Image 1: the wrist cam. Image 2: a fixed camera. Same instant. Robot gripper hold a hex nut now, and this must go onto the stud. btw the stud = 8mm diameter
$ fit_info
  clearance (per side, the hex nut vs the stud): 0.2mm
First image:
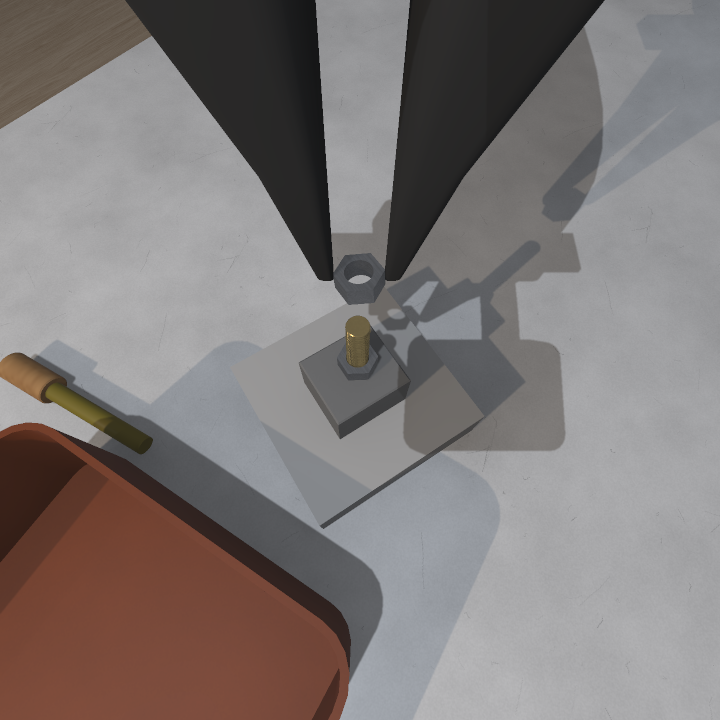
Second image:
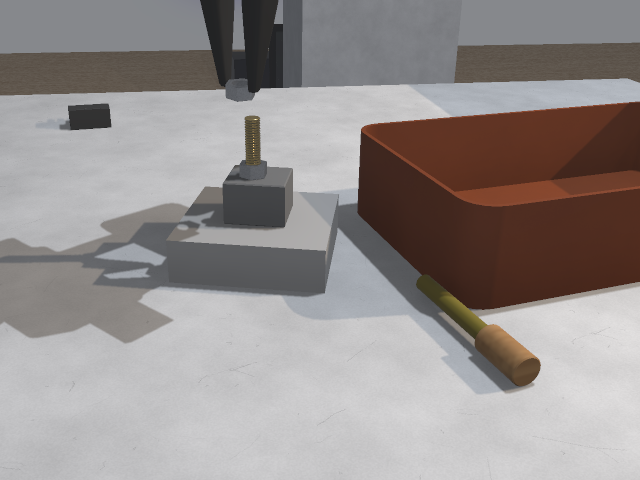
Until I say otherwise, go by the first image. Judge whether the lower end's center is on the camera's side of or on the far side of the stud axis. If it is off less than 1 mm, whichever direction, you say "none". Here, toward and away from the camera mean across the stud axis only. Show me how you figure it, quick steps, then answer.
The first image: lower end at x=360, y=286, stud at x=357, y=326
The second image: lower end at x=240, y=96, stud at x=252, y=117
Let g be the gap along the axis, d the offset away from the first image's camera, and s the offset to the right in the first image
s ≈ 0.6 mm
In the first image it looks 11.6 mm out along the axis: 0.46 g + 0.89 d = 11.6
In the second image it looks 9.8 mm out along the axis: 0.97 g - 0.19 d + 0.18 s = 9.8
Solving: g = 11.4 mm, d = 7.1 mm
So: far side
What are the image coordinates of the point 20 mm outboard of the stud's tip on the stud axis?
x=358, y=291
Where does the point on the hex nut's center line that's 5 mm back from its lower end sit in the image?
x=359, y=275
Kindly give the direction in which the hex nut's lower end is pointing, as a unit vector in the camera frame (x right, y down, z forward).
[0.08, 0.46, 0.88]
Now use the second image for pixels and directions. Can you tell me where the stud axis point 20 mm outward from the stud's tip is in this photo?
x=251, y=76
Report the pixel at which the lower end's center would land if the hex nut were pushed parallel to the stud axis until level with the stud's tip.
x=241, y=120
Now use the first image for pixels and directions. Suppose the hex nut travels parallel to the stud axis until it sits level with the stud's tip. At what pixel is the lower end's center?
x=360, y=306
